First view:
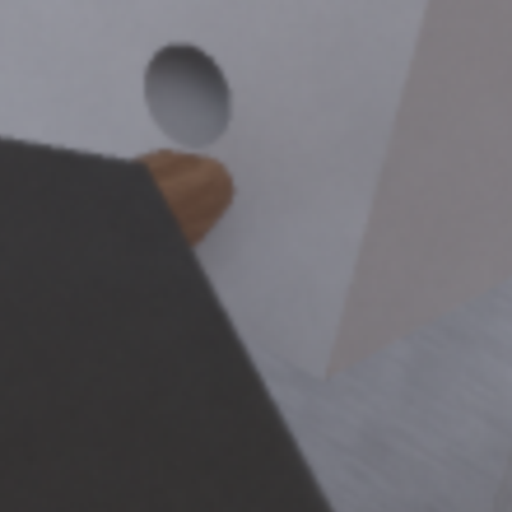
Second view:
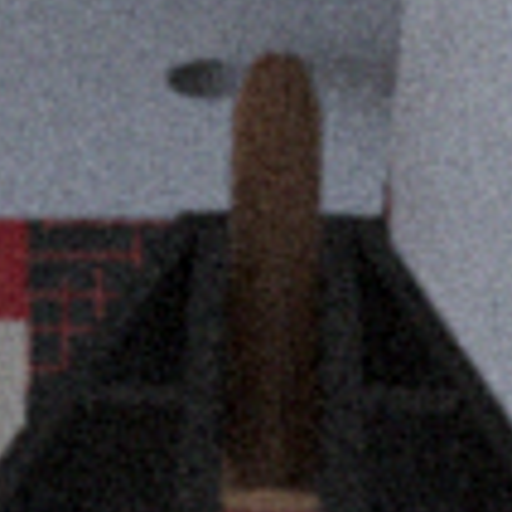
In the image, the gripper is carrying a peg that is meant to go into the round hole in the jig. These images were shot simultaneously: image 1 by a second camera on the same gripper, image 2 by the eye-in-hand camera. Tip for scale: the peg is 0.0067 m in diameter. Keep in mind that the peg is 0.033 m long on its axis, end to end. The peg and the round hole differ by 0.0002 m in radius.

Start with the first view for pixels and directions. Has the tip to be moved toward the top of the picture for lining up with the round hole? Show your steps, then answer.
Tip at (210, 185), round hole at (187, 96)
Gap along the axis ≈ 0.2 mm
Pushed straight in, it lands at (212, 184)
Its miss has a component of 91.8 px toward the bottom of the picture
Scale that way ≈ 15.28 px/mm
Offset = 91.8 / 15.28 = 6.0 mm
So: yes
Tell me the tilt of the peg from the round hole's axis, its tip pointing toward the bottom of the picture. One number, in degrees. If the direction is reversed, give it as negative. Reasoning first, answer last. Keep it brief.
Tip at (210, 185)
10 mm back along its center line: (111, 221)
If it were straight, that would be at (115, 228)
The difference has a component of 7.4 px toward the top of the picture
At about 15.9 px/mm, that's 7.4 / 15.9 = 0.5 mm
Its back end leans asin(0.5 / 10) = 3° that way, so its tip points toward the bottom of the picture
So: 3
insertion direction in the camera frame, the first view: [0.67, -0.24, 0.70]
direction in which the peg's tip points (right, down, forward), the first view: [0.70, -0.20, 0.69]
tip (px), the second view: (278, 61)
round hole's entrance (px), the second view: (211, 79)
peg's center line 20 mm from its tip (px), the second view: (273, 323)
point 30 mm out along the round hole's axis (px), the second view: (210, 469)
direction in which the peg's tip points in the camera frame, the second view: [0.03, -0.93, 0.36]
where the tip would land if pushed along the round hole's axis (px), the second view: (278, 58)
